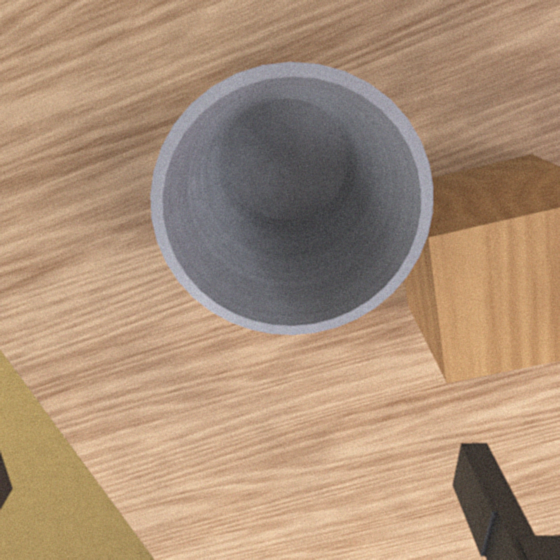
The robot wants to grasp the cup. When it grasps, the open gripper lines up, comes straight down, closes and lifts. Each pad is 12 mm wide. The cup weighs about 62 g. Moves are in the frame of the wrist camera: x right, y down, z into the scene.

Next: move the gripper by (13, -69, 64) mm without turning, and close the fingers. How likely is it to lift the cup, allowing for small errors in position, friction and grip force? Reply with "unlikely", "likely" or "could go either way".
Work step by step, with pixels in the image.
Open fingertips: (147, 196) and (427, 194)
Their height above the table: 52 mm
Way in: clear.
The fingers overlap it by 23 mm from their tips.
Width at the pads: 81 mm
Once gripped, the pads press on it head-on.
Weight: about 62 g
Center of mass: (288, 180), 1 mm horizontally from the middle of where it's gripped
The pads can hold that.
Answer: likely

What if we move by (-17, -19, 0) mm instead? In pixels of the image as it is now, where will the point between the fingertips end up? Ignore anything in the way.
(152, 376)

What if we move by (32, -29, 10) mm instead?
(372, 323)
